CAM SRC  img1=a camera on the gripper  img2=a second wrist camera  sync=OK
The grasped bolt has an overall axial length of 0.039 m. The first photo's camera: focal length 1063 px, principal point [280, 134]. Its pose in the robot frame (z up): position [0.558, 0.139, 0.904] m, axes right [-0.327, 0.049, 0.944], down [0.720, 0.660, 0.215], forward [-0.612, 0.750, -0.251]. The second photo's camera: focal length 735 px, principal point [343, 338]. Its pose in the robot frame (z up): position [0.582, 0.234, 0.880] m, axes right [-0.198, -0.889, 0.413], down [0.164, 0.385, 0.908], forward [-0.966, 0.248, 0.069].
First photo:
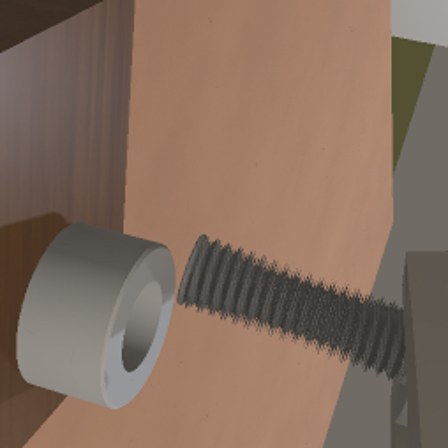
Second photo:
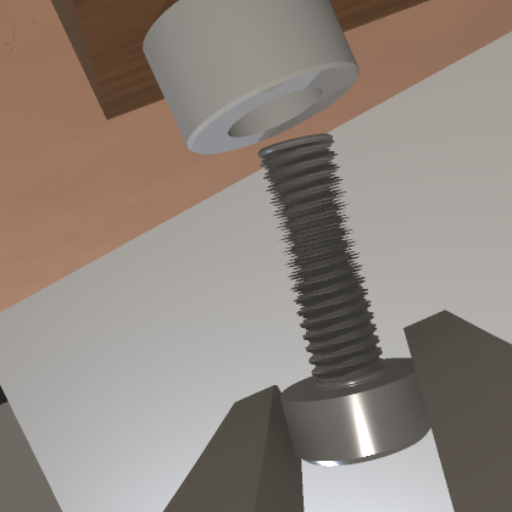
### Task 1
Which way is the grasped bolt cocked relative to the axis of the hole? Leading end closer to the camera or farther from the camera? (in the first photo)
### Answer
Closer
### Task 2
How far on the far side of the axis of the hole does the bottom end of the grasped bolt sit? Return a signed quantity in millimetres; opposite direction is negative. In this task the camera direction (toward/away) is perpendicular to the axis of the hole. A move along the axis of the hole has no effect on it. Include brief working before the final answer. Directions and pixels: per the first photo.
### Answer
The first photo: leading end at [189, 268], hole at [142, 326]
The second photo: leading end at [294, 143], hole at [275, 113]
Let g be the gap along the axis, d the offset away from the first photo's camera, and s the offset downward in the first photo
s ≈ -8.5 mm
In the first photo it looks 3.6 mm out along the axis: 0.95 g + 0.33 d + 0.01 s = 3.6
In the second photo it looks 0.7 mm across the axis (right is positive): -0.76 d - 0.65 s = 0.7
Solving: g = 1.7 mm, d = 6.3 mm
Final answer: +6.3
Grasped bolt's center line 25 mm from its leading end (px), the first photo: [373, 333]
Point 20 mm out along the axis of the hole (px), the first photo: [297, 370]
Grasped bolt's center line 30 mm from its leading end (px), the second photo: [349, 372]
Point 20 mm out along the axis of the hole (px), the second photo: [350, 279]
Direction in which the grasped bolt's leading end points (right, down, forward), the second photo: [-0.23, -0.96, -0.15]
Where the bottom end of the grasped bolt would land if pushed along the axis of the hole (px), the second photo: [288, 130]
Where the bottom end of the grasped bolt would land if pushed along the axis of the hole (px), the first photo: [177, 265]
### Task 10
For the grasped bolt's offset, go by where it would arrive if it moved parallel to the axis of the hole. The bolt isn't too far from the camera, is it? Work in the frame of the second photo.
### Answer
Yes, it is.
